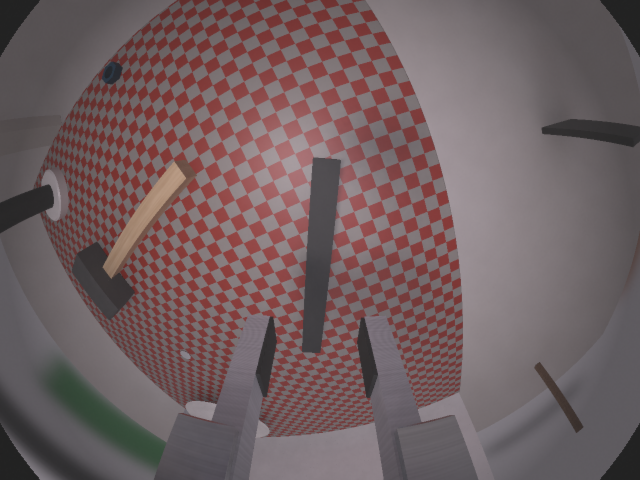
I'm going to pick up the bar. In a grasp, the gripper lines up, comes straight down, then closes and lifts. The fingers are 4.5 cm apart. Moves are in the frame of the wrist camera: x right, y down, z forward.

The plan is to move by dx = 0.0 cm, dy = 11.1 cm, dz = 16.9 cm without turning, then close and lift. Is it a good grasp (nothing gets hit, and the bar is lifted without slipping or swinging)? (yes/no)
no
